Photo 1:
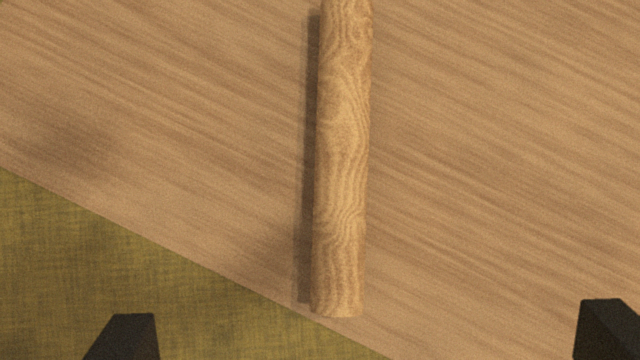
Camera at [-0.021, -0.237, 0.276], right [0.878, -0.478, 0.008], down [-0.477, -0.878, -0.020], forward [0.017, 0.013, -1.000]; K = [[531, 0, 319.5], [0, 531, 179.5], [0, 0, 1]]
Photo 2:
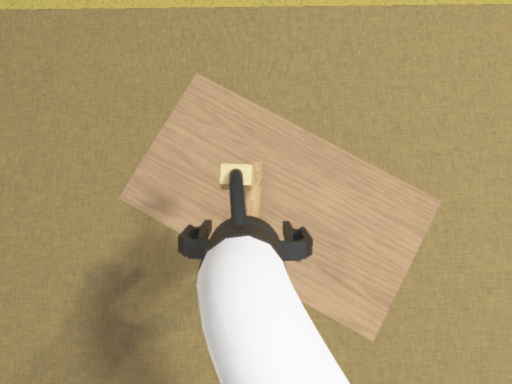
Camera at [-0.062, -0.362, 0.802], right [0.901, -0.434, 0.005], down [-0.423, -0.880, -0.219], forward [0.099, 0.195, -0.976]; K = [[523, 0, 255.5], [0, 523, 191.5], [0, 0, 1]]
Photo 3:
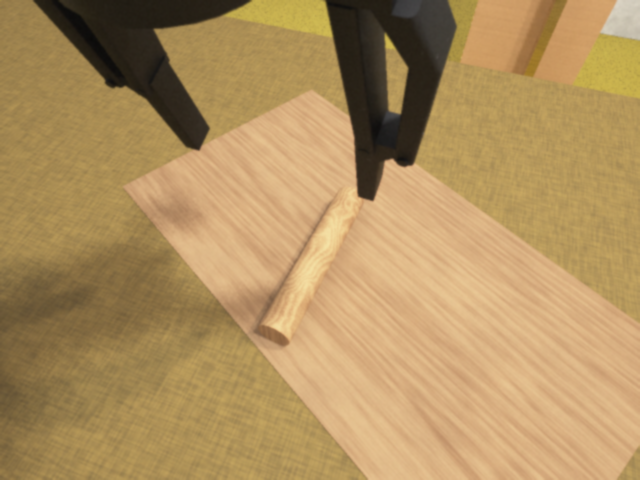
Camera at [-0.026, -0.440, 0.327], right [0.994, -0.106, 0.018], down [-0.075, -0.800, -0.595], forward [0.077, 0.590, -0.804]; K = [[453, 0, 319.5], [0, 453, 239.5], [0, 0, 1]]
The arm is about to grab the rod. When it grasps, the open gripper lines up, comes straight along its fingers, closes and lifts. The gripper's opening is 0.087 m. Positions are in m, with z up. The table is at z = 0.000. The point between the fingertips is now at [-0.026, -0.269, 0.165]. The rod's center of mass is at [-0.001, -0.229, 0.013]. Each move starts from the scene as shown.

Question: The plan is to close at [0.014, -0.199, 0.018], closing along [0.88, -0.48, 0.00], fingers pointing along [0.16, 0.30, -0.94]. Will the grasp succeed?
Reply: Yes.

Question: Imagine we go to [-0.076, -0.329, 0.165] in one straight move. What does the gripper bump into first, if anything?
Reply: Nothing

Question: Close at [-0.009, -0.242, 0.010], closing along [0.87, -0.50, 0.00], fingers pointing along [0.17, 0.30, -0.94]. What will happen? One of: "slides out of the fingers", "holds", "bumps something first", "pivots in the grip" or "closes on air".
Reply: holds

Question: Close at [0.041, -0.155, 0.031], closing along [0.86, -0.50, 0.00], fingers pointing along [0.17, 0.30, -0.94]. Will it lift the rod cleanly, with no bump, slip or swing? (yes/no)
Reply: no

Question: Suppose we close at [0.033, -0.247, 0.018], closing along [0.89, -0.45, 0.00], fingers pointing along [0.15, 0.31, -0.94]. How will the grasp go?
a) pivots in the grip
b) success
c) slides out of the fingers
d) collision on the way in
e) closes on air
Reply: d
